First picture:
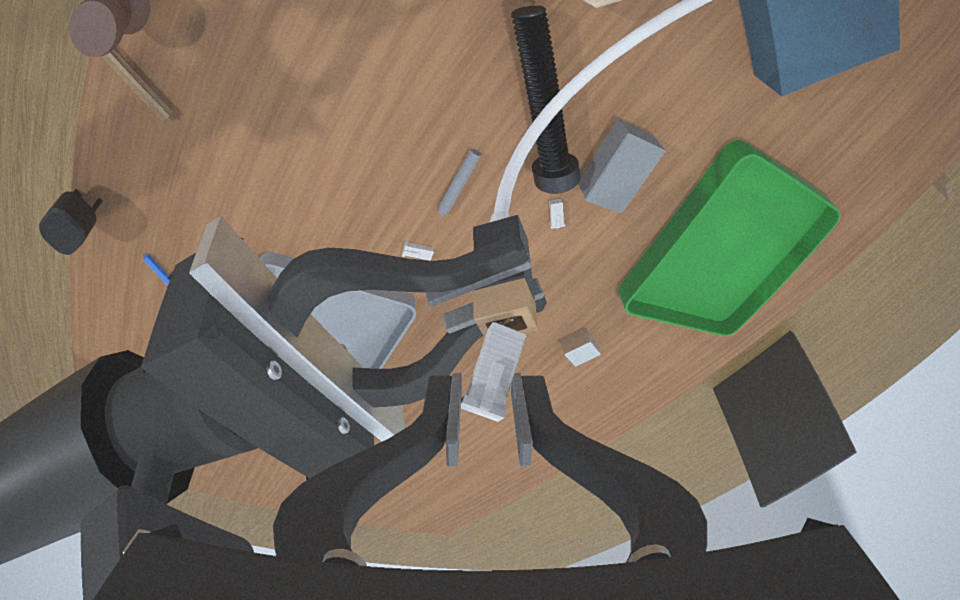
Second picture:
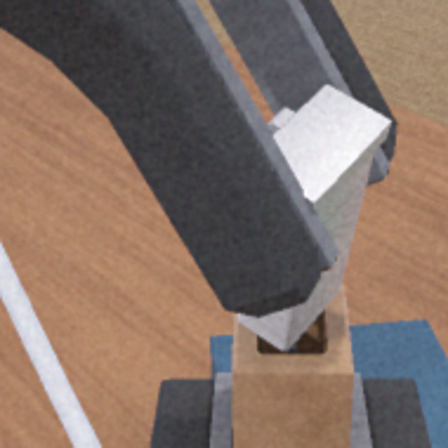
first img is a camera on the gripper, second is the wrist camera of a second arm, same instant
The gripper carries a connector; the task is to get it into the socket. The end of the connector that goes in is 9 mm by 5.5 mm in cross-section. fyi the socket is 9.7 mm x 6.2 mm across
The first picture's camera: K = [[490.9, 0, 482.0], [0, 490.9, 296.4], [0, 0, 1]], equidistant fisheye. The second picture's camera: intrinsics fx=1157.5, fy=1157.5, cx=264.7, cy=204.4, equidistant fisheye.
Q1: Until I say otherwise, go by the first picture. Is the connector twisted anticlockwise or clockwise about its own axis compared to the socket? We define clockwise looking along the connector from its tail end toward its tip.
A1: Clockwise

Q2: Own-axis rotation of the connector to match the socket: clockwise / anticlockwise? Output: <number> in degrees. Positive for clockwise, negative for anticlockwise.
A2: -35

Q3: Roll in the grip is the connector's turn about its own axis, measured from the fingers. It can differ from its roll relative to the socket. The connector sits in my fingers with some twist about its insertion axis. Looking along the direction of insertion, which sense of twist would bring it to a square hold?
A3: Counterclockwise

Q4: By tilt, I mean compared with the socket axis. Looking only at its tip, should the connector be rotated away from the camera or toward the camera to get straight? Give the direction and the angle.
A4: Away from the camera, 11°

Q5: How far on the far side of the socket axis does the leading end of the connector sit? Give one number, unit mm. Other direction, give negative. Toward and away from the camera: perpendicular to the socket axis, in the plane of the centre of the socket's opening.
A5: -0.2

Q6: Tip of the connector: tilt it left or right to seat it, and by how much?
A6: Left by 19°

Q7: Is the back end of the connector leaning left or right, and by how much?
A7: Left, 19°

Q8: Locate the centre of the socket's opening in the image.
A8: x=506, y=326

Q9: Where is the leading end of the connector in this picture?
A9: x=507, y=331

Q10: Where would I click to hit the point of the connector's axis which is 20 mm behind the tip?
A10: x=483, y=404

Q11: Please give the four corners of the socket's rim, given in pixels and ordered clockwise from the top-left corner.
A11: x=484, y=323, x=521, y=314, x=528, y=328, x=492, y=336

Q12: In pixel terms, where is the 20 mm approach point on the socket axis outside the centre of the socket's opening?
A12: x=510, y=395

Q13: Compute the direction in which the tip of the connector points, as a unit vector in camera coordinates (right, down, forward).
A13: [0.30, -0.84, 0.44]

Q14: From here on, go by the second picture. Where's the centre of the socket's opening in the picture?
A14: x=291, y=322

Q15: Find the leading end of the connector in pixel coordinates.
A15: x=289, y=305

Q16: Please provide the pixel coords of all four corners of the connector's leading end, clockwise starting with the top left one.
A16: x=293, y=258, x=342, y=289, x=285, y=354, x=234, y=321

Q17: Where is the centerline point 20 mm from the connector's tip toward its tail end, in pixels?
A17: x=317, y=157

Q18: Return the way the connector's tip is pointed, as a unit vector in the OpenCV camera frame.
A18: [-0.09, 0.63, 0.77]

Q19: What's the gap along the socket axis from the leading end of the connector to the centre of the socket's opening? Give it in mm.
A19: 1.9 mm

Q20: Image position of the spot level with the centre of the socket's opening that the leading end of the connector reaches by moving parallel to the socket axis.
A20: x=289, y=322

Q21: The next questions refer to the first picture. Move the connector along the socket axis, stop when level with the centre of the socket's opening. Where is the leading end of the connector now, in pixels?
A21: x=506, y=325

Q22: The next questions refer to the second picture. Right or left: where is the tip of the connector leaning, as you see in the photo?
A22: left
